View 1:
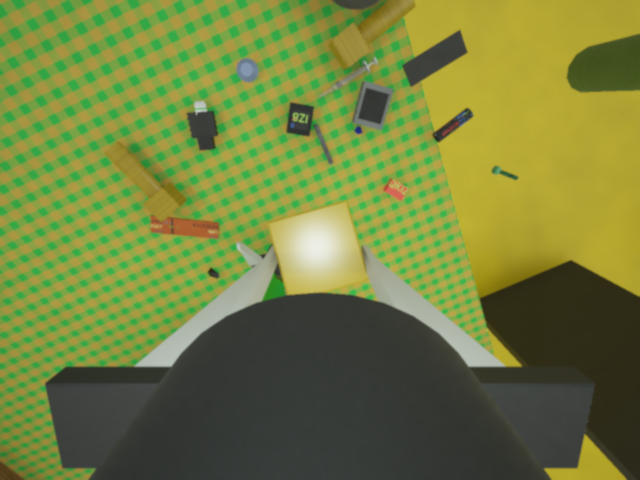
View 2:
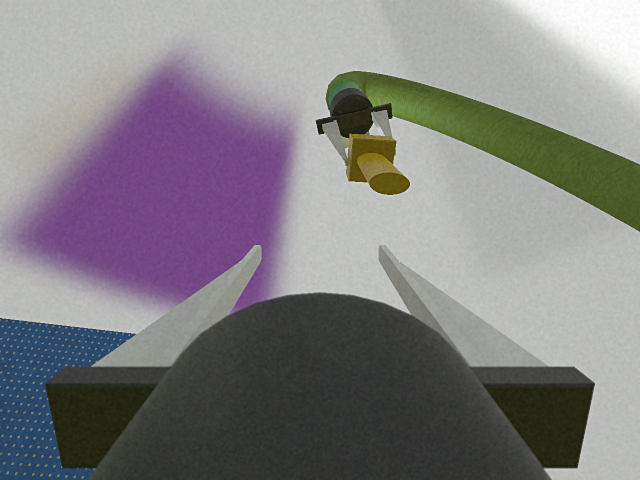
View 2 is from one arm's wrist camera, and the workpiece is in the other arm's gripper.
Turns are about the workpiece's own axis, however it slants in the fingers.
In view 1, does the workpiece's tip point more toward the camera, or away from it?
Away
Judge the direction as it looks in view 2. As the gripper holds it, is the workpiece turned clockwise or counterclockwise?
Clockwise
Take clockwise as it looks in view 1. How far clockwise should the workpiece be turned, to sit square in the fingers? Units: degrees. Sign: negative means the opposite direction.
16
